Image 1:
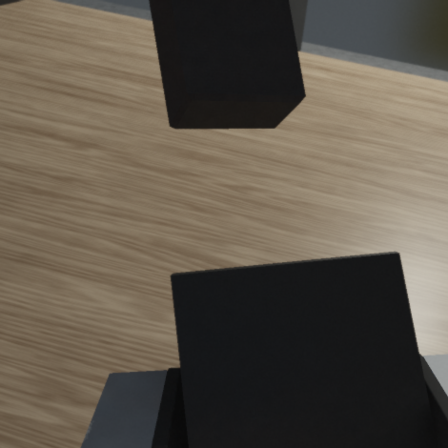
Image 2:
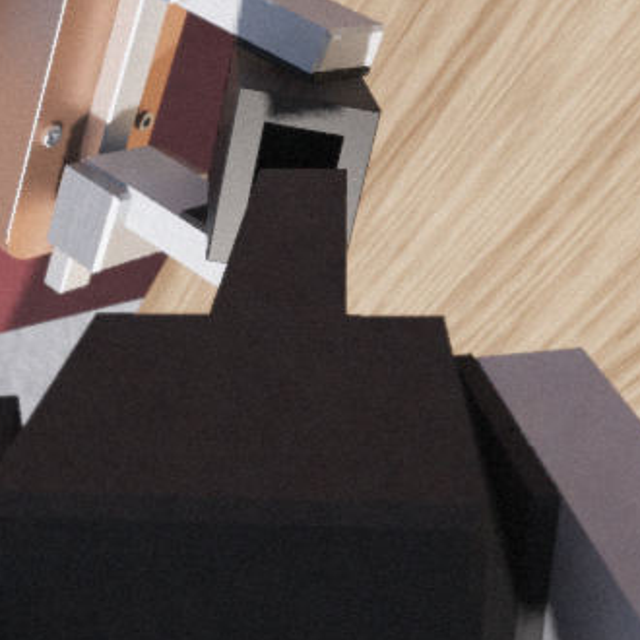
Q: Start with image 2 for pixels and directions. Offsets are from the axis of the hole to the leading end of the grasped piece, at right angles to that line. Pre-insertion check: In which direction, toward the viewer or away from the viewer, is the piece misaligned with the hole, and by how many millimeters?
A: Toward the viewer, 2 mm

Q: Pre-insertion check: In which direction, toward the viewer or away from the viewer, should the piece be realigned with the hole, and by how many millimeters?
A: Away from the viewer, 2 mm

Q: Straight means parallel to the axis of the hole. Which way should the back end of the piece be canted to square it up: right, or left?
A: It should be canted right.

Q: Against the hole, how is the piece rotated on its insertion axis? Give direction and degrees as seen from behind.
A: Anticlockwise 12.4°

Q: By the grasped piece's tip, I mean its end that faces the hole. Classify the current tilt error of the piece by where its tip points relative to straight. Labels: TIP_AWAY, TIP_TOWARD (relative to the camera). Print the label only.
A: TIP_AWAY
